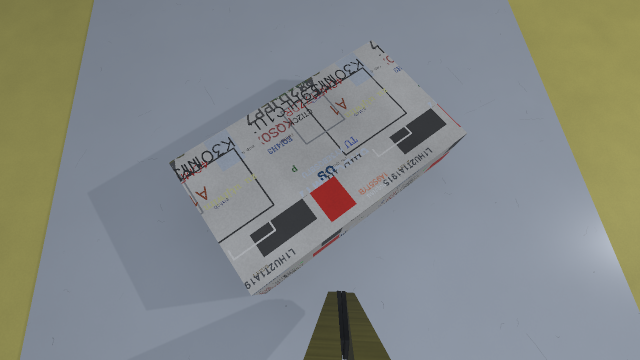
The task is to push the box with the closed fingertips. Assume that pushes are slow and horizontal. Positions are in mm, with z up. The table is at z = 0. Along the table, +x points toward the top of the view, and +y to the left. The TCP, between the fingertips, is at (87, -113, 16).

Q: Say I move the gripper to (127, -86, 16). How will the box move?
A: It slides, and turns clockwise by about 20° (seen from above).
